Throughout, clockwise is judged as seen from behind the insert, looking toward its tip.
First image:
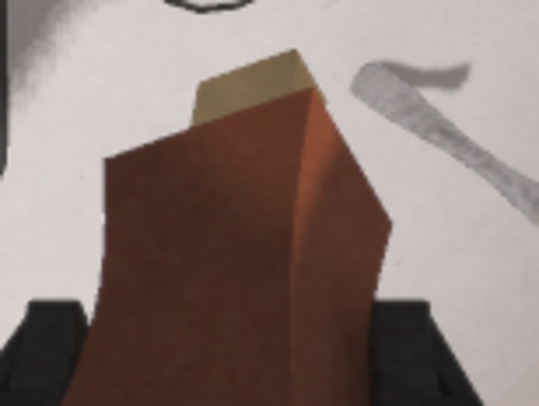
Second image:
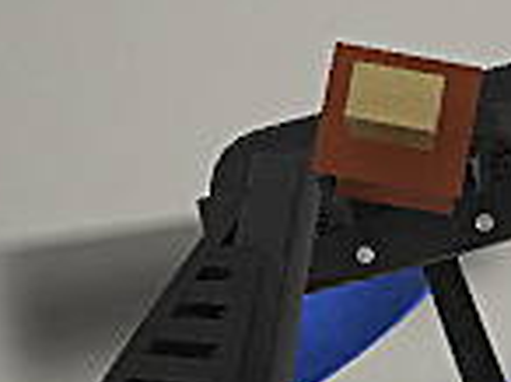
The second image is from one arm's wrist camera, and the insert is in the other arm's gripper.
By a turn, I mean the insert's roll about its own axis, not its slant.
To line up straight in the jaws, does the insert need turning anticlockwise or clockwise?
Clockwise
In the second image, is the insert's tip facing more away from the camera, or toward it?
Toward
